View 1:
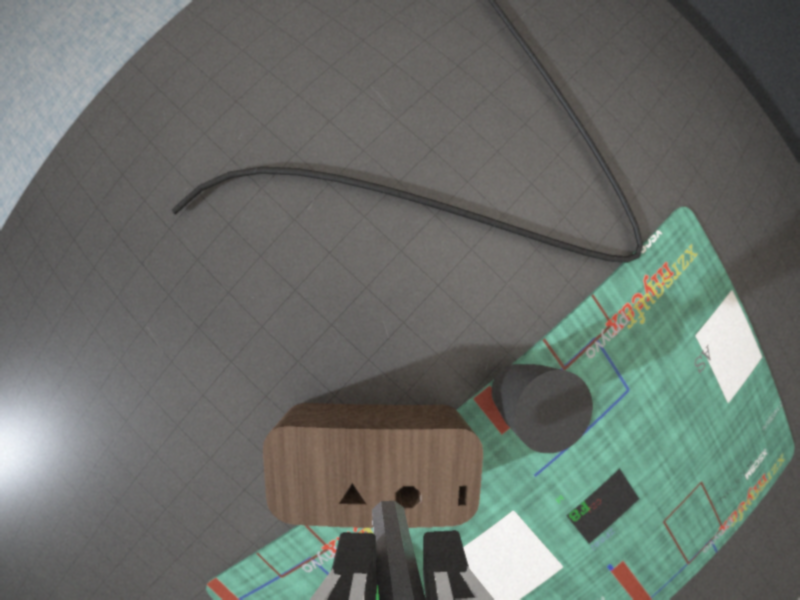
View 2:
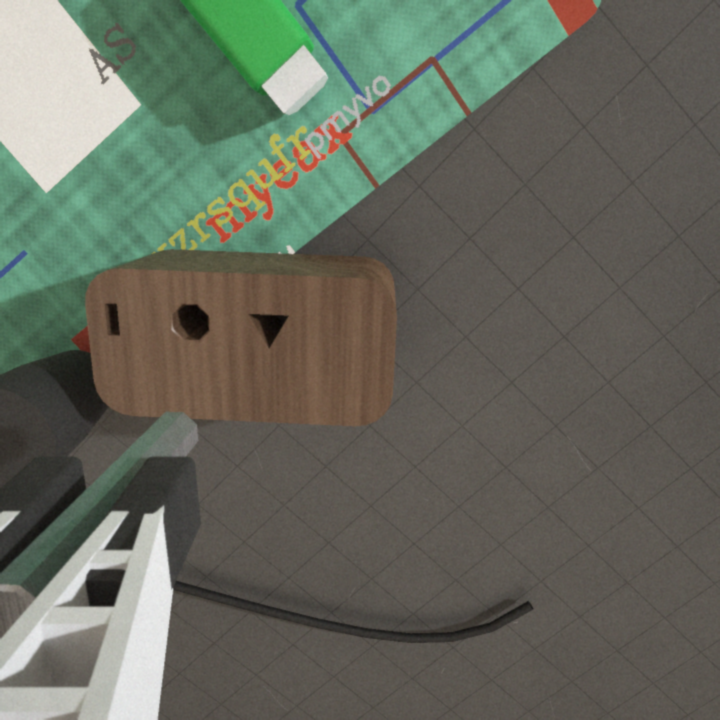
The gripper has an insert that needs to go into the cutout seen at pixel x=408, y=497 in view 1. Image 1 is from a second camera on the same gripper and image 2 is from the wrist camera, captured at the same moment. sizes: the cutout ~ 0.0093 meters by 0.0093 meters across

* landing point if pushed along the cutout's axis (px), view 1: [385, 466]
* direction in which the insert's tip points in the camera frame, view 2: [0.08, -0.30, 0.95]
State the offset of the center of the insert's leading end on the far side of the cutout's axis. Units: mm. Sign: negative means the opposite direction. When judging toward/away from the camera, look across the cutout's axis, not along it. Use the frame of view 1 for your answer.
-14
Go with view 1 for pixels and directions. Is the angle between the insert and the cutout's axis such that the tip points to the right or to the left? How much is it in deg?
left, 2°
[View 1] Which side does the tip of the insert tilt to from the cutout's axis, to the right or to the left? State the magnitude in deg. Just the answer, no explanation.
left, 2°
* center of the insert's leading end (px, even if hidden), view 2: [177, 430]
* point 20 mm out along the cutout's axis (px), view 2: [162, 345]
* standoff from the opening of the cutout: 37 mm
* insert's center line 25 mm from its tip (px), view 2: [119, 494]
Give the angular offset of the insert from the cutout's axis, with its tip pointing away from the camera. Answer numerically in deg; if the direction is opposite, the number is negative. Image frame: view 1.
0
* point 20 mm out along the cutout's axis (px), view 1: [412, 523]
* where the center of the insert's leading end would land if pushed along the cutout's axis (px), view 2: [224, 371]
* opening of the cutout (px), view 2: [190, 322]
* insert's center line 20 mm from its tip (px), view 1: [393, 552]
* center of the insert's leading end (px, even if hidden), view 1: [388, 513]
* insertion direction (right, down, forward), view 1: [-0.05, 0.01, 1.00]
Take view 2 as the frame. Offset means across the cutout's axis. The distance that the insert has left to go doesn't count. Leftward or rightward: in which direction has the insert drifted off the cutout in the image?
Rightward
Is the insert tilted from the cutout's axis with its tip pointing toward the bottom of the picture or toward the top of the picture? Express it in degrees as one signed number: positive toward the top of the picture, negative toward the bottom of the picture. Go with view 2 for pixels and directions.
0
